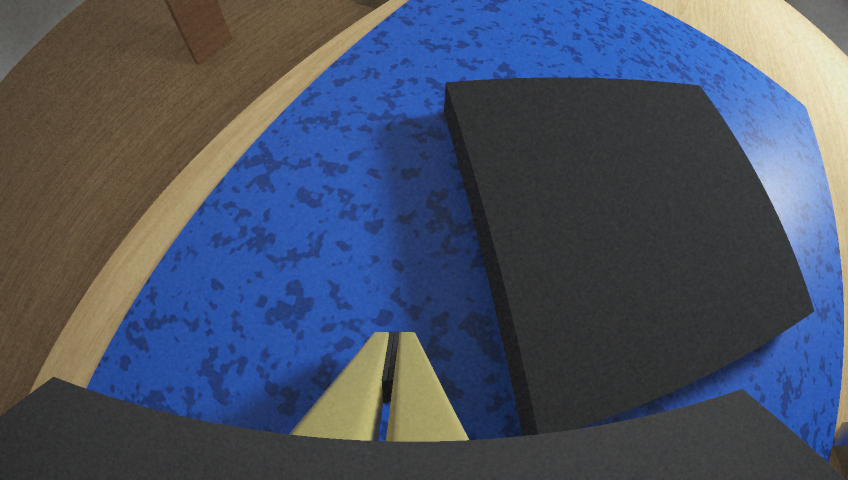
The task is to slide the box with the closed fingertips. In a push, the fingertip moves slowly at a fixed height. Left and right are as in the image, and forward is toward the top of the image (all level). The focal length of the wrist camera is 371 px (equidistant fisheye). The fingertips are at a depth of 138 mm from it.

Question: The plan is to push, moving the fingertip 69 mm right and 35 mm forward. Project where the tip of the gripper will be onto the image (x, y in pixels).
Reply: (558, 257)

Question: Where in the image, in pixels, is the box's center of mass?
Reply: (654, 208)

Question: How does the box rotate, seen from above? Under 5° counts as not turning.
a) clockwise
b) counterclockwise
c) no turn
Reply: c
